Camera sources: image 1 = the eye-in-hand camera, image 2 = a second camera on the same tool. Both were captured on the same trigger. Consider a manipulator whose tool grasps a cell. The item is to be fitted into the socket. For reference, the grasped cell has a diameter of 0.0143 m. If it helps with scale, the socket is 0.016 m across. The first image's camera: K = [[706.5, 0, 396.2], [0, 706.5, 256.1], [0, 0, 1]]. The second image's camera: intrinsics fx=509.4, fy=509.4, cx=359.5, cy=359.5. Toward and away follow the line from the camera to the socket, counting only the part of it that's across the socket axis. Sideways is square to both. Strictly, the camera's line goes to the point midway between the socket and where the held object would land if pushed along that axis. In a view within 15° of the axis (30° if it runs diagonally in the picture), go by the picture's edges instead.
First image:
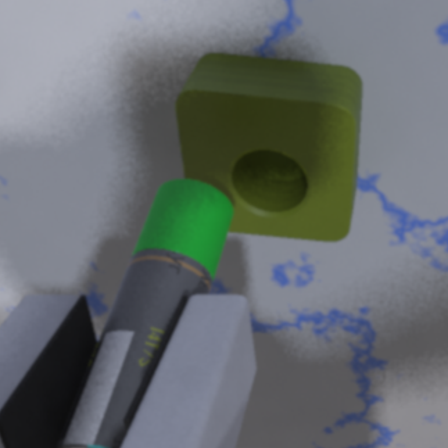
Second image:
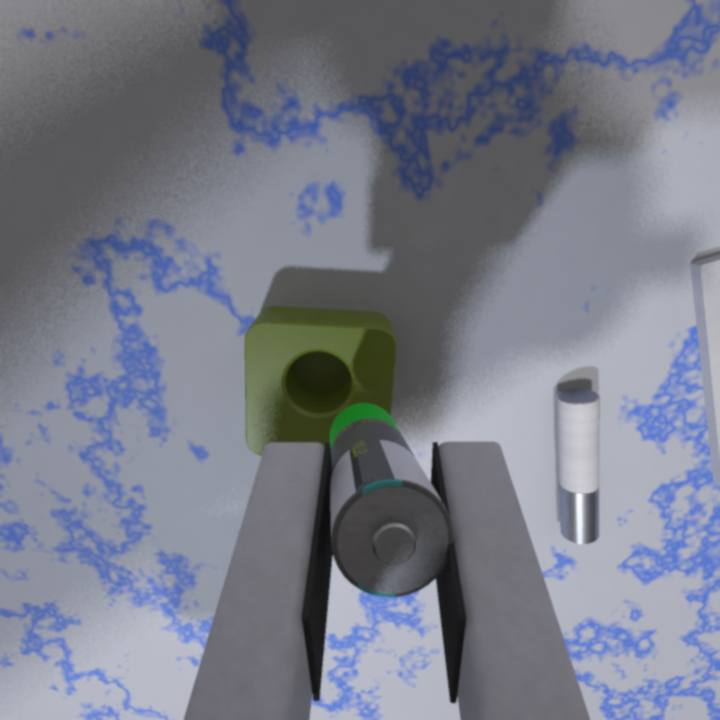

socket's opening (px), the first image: (269, 184)
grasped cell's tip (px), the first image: (196, 202)
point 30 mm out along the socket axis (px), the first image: (237, 283)
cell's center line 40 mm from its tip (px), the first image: (127, 401)
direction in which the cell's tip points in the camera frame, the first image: [0.10, -0.81, 0.58]
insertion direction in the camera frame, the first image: [0.05, -0.66, 0.75]
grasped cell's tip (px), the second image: (363, 435)
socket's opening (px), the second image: (318, 384)
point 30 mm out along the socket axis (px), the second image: (307, 444)
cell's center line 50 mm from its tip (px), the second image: (393, 540)
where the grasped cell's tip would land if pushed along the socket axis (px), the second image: (362, 406)
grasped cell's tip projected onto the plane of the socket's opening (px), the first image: (215, 158)

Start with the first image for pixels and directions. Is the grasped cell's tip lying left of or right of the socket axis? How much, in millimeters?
left, 11.8 mm

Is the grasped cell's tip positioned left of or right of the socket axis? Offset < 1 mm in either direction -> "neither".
left

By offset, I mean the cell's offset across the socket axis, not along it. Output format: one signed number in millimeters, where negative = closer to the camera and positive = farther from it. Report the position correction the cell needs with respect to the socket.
1.4

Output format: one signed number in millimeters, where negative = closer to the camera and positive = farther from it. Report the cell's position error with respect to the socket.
-1.4

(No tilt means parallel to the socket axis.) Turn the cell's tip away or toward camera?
away

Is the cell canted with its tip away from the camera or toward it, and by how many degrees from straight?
Tip toward the camera, 13°

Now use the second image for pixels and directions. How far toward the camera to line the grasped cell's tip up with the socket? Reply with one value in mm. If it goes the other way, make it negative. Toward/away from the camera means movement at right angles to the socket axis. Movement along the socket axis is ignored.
5.2

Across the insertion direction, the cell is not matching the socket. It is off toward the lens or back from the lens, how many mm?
Back from the lens, 5.2 mm.
